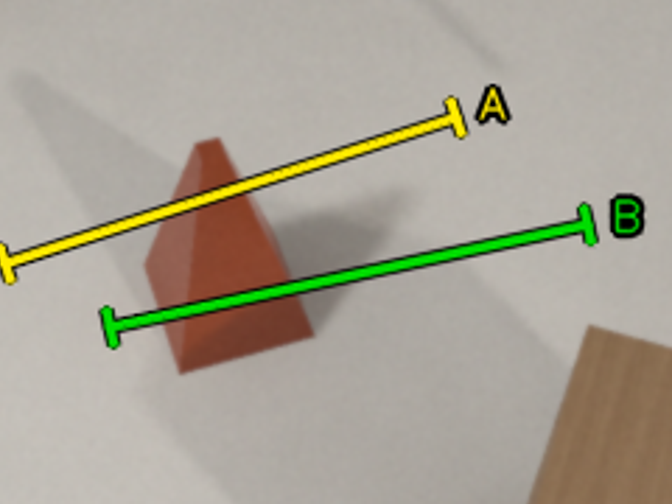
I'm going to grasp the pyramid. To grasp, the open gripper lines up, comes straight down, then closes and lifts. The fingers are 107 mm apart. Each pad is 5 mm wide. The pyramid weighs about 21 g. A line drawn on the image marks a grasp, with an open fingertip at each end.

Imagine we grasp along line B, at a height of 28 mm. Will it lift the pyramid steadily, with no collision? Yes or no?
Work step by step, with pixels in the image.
Open fingertips: [110, 327] and [587, 224]
Way in: clear.
Between the pads: nothing. They close 8 mm to the side of it.
Answer: No
